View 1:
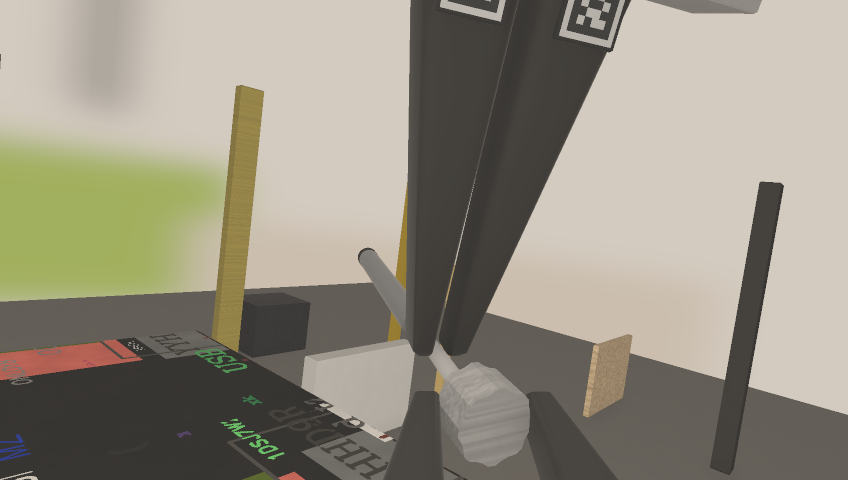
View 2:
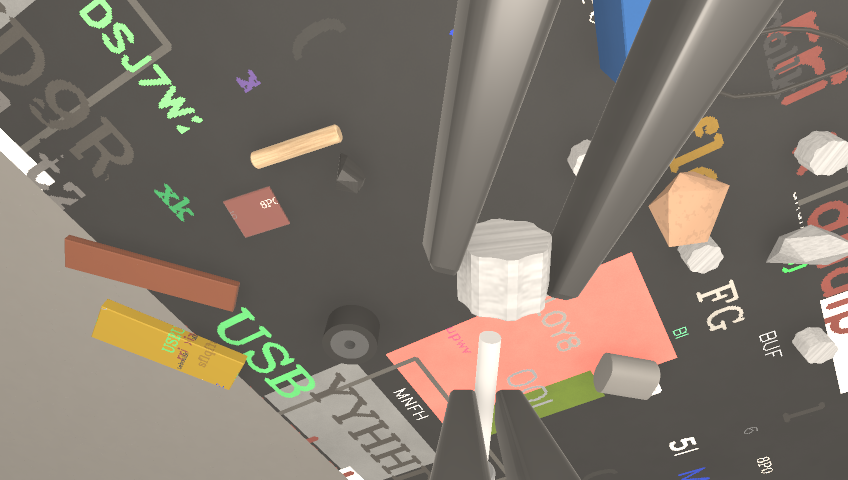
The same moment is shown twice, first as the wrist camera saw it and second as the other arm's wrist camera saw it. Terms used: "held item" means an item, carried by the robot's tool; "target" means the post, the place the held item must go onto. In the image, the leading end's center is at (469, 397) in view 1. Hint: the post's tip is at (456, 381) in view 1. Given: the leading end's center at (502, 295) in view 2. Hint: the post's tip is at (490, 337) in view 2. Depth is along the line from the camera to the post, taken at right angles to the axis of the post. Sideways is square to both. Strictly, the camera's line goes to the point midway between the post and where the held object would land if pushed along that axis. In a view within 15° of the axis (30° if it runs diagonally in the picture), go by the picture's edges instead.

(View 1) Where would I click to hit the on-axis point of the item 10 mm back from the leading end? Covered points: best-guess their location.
(488, 418)
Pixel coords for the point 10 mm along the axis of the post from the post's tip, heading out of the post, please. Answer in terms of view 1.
(469, 400)
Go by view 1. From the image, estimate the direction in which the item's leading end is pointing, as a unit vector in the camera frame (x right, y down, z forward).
[-0.36, -0.22, 0.91]
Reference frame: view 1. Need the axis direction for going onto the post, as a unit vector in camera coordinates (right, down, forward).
[-0.29, -0.23, 0.93]
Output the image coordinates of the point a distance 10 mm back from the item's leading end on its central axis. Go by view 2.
(503, 255)
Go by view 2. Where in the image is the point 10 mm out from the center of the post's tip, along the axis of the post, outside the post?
(493, 300)
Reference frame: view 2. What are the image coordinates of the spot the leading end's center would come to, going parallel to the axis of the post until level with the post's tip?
(497, 343)
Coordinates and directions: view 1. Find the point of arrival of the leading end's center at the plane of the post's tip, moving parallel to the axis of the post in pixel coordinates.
(453, 374)
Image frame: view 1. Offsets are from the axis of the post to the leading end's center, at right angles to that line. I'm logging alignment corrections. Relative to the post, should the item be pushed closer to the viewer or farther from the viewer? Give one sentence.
It should be pushed farther from the viewer.
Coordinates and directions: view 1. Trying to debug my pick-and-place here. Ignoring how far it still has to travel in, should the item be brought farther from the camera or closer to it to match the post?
Farther
